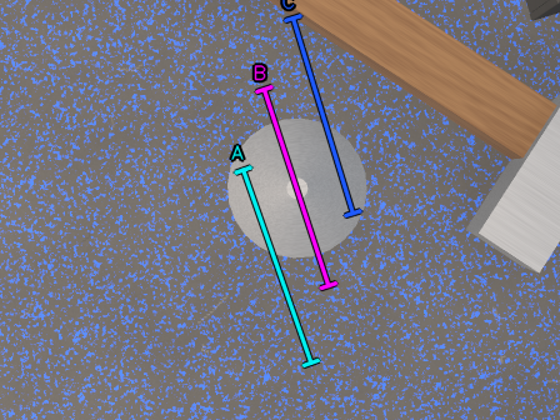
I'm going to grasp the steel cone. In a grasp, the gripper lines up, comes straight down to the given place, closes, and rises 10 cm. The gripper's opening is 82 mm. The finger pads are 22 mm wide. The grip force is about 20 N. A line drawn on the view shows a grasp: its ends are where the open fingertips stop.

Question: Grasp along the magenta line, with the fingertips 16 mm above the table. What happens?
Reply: It slips out of the fingers as they lift.
